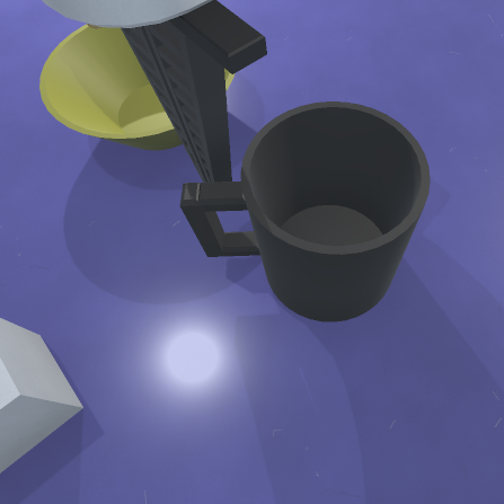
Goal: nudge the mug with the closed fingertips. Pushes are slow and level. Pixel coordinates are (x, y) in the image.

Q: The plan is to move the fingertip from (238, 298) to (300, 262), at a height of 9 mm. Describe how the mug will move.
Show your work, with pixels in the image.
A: In the image, it goes mostly right.
The center of mass is at (319, 228). Projected to the push's height, it's at (319, 252).
The push's line passes through the center of mass.
Pushing right, through the center of mass, slides it with almost no turn.
Answer: It slides along with almost no turn.
